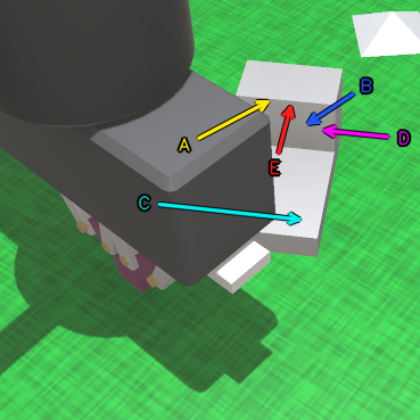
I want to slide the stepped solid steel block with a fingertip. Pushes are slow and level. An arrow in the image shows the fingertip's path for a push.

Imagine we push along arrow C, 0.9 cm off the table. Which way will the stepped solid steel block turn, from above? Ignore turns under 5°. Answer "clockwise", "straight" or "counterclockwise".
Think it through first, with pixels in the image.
The push goes from (159, 204) to (298, 219).
In the image, it goes mostly right.
The center of mass is at (286, 146). Projected to the push's height, it's at (286, 155).
The push's line passes below the center of mass.
Pushing right, below the center of mass, turns it counterclockwise.
Answer: counterclockwise
